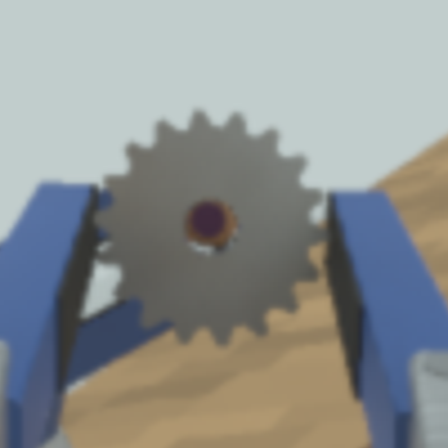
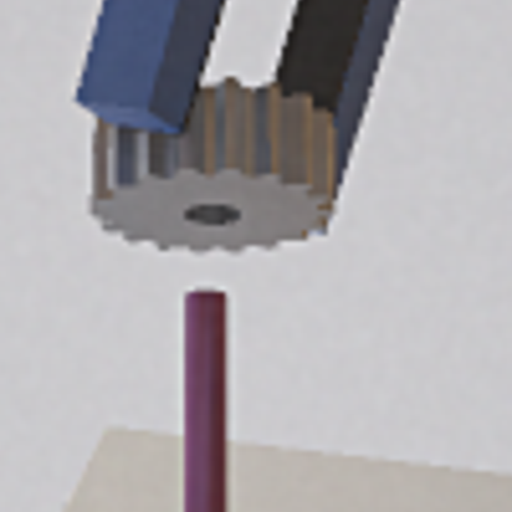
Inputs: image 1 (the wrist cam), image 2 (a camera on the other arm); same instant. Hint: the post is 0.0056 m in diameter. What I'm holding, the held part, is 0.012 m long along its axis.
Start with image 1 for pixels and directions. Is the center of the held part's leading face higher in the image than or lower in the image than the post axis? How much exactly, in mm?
Lower, 0.8 mm

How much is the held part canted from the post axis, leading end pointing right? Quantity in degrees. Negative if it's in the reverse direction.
0

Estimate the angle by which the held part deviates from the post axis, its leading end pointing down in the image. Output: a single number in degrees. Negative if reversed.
0
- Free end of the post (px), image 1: (208, 220)
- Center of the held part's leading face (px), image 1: (210, 225)
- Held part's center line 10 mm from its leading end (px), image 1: (210, 226)
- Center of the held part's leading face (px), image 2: (213, 214)
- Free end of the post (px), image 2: (206, 296)
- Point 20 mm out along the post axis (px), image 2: (207, 154)
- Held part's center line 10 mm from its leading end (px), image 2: (213, 145)
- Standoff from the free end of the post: 11.3 mm
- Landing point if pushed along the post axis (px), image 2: (212, 295)
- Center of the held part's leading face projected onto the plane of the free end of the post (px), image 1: (211, 225)
